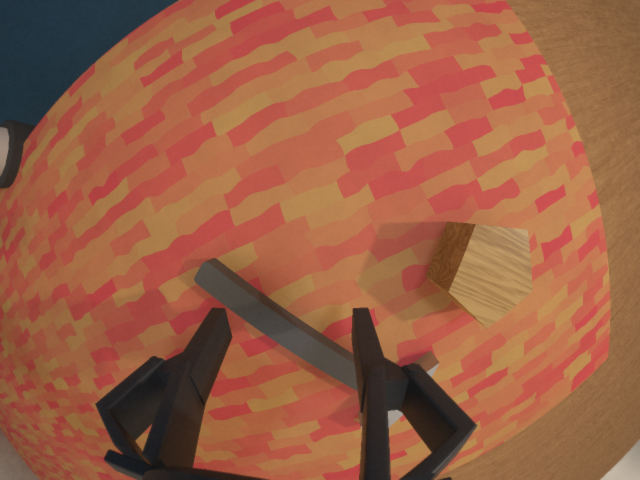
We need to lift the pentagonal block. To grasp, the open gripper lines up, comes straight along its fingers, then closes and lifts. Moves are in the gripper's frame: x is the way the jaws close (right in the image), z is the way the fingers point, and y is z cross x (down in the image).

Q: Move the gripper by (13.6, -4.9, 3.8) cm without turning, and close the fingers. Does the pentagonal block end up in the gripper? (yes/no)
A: yes
